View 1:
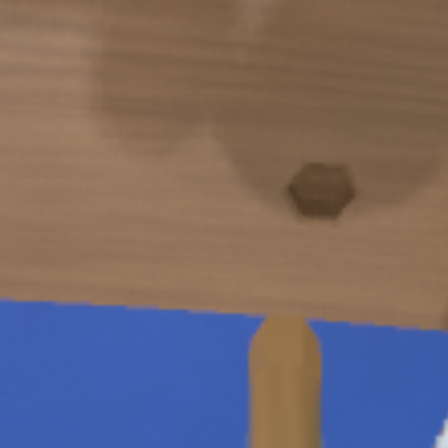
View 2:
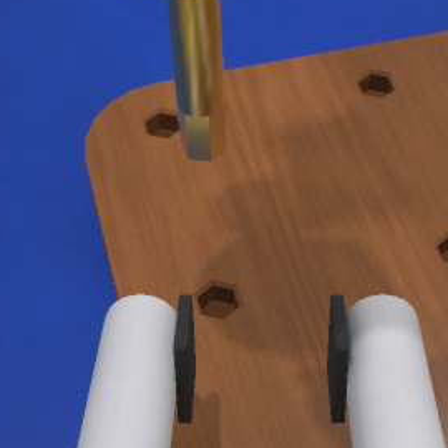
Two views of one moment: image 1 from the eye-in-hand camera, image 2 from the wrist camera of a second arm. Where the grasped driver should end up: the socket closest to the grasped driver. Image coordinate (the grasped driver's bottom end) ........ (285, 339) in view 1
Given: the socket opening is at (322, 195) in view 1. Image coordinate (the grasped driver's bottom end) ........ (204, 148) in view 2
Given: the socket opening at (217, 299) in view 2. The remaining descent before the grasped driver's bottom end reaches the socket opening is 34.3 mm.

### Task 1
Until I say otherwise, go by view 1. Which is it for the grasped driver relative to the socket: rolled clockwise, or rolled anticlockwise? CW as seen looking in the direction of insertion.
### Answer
anticlockwise
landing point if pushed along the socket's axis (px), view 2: (212, 278)
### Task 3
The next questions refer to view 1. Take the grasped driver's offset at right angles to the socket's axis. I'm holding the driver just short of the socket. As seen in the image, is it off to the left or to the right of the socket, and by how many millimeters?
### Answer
To the left, 5.3 mm
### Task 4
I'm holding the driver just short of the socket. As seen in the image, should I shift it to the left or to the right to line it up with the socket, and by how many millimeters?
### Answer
To the right, 5.3 mm
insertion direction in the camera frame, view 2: [0.00, 0.57, 0.82]
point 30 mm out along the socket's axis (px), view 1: (332, 324)
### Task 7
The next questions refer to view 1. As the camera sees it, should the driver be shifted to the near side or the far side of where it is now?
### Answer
the far side
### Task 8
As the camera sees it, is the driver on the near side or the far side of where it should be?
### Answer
the near side
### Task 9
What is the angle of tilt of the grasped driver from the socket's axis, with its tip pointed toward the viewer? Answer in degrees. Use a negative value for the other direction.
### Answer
0.1
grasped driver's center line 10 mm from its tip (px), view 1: (285, 391)
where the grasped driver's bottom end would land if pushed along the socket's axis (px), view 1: (278, 190)
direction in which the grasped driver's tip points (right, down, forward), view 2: [0.01, 0.58, 0.81]
